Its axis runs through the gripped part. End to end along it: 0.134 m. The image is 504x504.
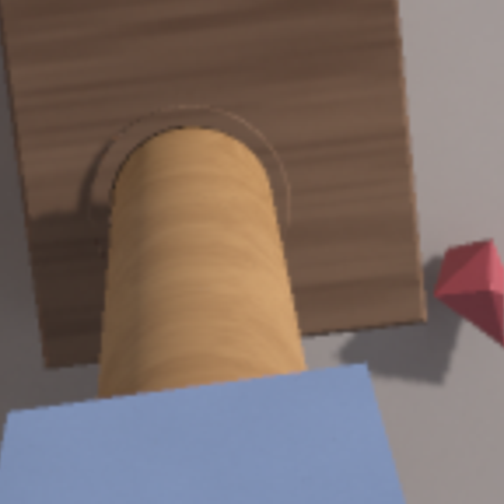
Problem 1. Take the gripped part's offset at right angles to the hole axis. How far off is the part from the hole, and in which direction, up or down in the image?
1 mm up
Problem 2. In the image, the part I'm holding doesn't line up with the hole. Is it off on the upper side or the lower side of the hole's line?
upper
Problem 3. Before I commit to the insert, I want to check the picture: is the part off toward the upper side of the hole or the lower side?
It's off toward the upper side in the picture.
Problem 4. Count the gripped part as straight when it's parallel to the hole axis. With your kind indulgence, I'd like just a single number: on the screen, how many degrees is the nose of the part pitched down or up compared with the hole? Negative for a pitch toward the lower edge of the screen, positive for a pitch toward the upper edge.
+17°
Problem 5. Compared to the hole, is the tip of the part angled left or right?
Right.
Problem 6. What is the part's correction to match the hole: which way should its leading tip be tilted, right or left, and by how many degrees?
Left, 2 degrees
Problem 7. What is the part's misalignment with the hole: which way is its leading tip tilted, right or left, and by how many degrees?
Right, 2 degrees
